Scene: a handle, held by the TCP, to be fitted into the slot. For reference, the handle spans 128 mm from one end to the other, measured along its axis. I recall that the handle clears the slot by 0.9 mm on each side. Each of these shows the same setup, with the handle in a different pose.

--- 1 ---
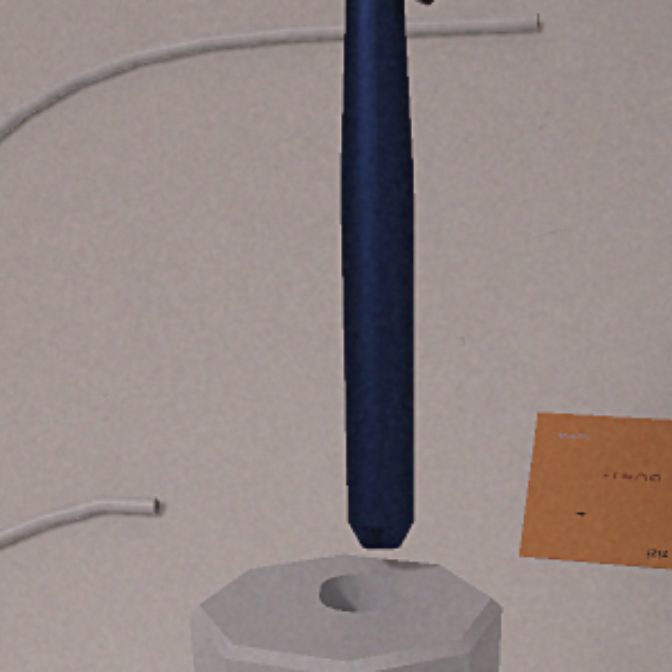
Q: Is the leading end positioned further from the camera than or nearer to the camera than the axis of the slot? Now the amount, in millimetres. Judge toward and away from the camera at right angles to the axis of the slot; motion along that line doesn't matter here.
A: further, 9.0 mm

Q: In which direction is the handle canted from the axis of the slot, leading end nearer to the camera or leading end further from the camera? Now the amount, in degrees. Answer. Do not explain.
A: nearer, 8°

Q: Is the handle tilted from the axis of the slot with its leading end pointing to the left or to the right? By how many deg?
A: 0°

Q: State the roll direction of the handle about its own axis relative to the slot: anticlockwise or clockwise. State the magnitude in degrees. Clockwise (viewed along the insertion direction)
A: 0°
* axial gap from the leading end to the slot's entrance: 4.3 mm

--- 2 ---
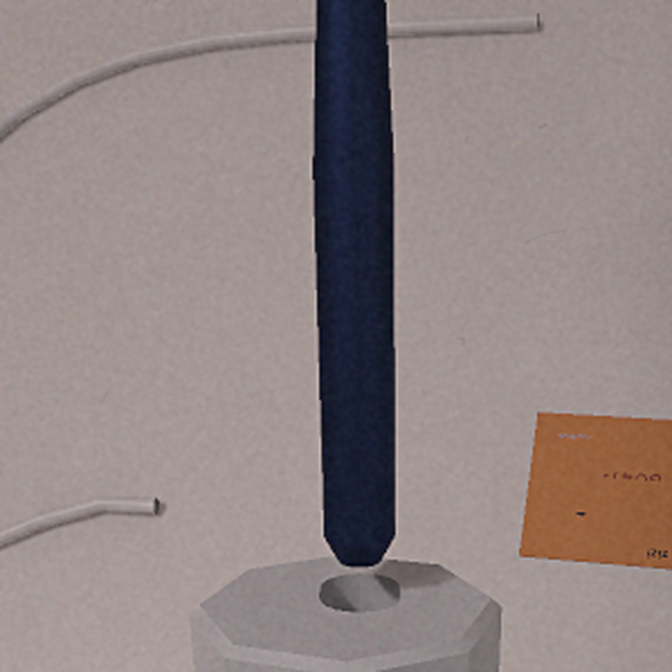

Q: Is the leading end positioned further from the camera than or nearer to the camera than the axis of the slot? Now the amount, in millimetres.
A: 0.0 mm

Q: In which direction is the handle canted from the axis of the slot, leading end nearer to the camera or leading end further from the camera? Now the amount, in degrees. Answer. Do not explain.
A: 0°

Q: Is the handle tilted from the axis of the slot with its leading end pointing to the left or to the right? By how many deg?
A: 0°

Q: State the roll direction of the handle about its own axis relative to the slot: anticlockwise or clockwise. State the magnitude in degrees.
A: 0°
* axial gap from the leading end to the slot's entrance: 5.3 mm

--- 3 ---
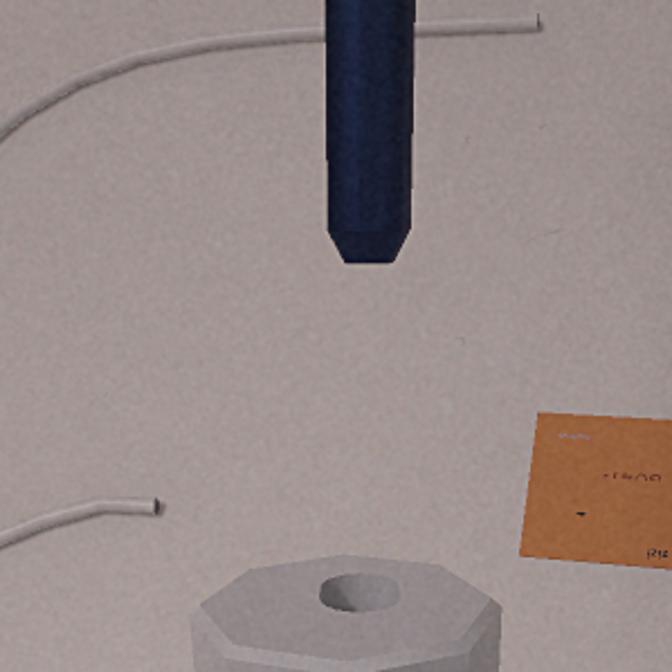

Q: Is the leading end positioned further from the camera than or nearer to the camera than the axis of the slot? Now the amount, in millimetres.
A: further, 2.9 mm

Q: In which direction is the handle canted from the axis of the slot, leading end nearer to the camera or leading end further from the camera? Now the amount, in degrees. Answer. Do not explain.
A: 0°

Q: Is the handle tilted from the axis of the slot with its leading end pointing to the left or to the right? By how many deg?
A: left, 1°

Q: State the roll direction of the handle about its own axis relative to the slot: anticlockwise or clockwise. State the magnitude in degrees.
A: clockwise, 14°
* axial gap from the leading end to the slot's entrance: 45.3 mm

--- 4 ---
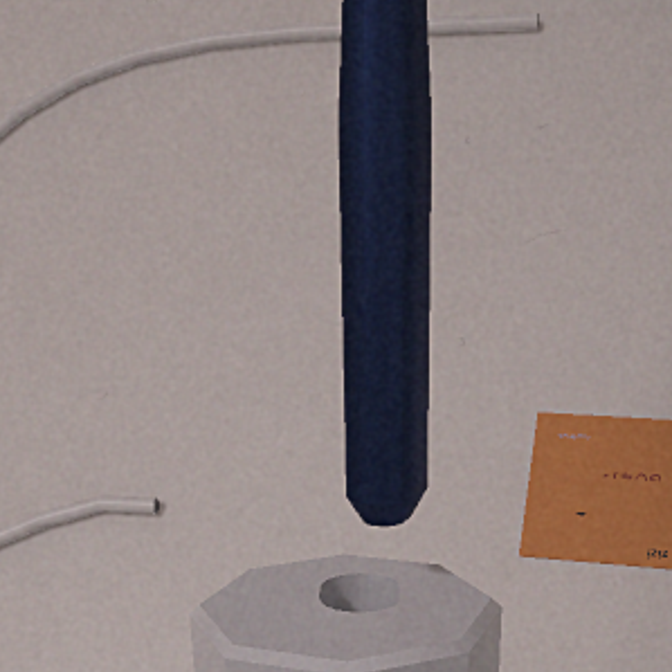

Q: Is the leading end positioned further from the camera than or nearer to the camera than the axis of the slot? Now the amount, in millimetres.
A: further, 1.5 mm

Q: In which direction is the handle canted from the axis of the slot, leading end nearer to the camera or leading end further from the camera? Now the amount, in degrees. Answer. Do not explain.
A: 0°

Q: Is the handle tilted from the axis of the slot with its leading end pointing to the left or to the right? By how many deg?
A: 0°

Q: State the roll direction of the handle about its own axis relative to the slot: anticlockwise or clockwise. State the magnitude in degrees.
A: clockwise, 24°
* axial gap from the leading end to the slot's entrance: 10.8 mm

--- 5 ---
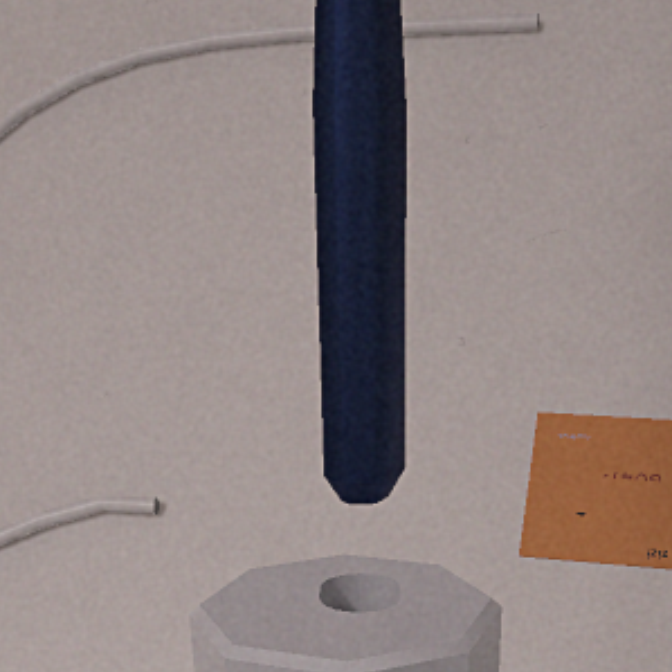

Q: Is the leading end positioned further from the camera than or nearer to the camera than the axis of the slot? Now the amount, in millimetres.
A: further, 5.3 mm

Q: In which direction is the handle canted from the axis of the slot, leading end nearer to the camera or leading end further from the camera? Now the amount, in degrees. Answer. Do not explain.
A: 0°

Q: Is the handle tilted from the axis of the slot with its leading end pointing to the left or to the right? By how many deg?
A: 0°

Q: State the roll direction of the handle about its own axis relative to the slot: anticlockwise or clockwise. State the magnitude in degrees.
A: clockwise, 27°
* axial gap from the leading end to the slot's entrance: 12.9 mm

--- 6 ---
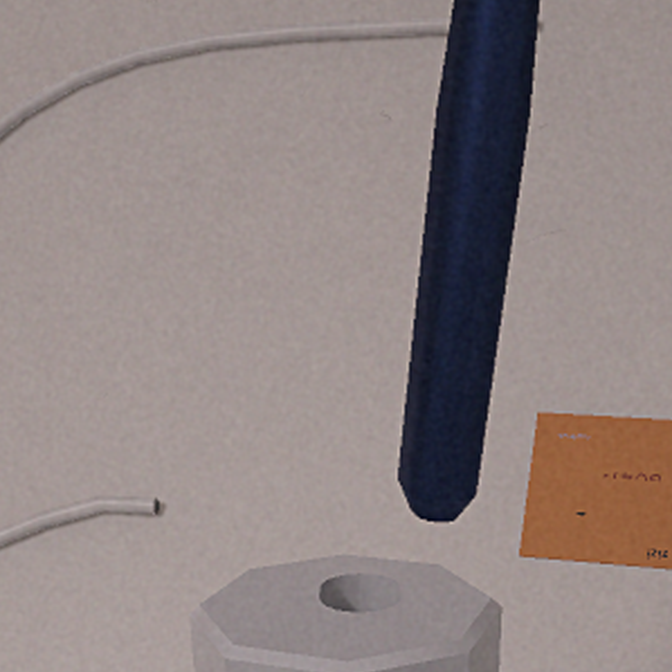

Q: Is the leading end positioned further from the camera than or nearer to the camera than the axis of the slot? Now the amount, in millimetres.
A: further, 0.8 mm

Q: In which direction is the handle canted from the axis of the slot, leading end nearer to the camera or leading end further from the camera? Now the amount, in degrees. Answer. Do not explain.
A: further, 1°

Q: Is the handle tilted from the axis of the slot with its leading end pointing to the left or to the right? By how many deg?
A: left, 6°

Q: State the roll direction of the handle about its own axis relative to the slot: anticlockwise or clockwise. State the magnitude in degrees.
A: anticlockwise, 11°
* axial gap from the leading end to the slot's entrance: 11.8 mm

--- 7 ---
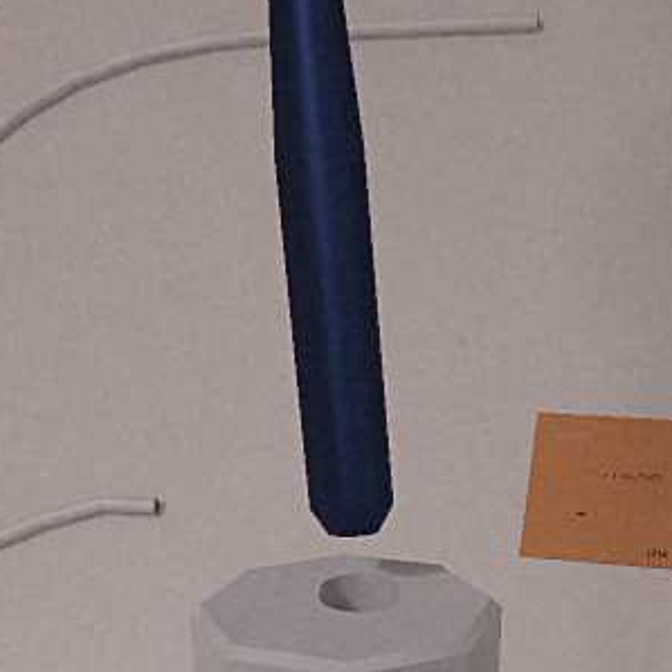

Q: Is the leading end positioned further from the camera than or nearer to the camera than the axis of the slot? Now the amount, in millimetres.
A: further, 1.7 mm

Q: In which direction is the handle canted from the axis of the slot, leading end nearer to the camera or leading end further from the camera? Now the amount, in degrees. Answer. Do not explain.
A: nearer, 11°

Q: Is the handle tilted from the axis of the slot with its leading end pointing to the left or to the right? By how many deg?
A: right, 4°

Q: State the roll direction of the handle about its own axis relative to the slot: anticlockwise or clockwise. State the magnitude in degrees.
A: anticlockwise, 30°
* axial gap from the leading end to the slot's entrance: 8.5 mm

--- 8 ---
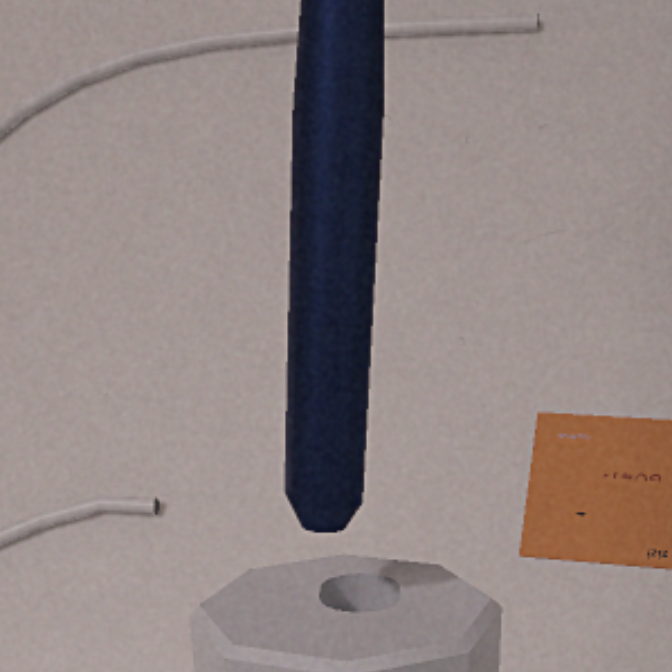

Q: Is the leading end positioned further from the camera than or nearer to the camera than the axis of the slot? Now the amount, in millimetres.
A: nearer, 4.8 mm

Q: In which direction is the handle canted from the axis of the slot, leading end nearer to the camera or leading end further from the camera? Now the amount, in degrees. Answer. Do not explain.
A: 0°

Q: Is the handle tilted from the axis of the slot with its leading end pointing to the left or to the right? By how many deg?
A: left, 4°

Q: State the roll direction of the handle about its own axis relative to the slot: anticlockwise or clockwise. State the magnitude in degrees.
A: anticlockwise, 10°
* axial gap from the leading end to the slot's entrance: 12.0 mm
